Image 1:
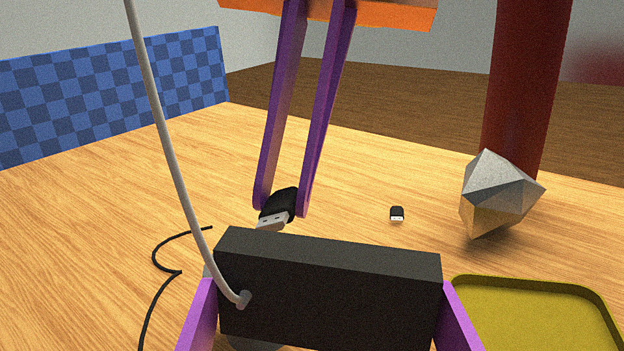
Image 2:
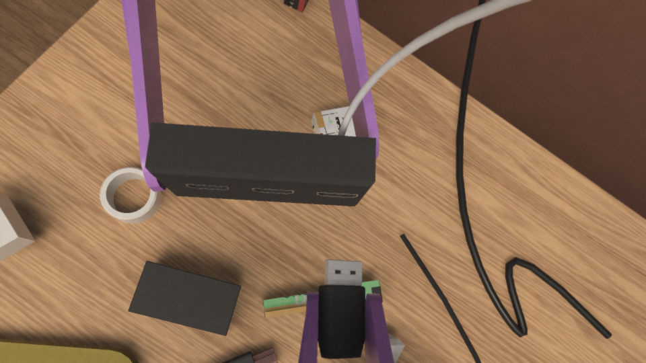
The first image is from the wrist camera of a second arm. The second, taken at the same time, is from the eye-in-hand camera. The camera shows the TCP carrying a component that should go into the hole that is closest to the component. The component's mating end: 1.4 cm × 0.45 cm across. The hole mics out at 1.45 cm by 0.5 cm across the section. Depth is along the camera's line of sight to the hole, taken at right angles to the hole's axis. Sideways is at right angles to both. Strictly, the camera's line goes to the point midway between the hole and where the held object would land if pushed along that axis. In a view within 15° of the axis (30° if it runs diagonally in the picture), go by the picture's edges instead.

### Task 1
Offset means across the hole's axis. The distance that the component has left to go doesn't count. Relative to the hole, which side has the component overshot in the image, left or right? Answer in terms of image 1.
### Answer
Left
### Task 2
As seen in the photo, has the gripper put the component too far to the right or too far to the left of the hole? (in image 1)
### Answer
It has put it too far to the left.
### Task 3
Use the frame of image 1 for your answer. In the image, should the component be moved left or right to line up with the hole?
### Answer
Right
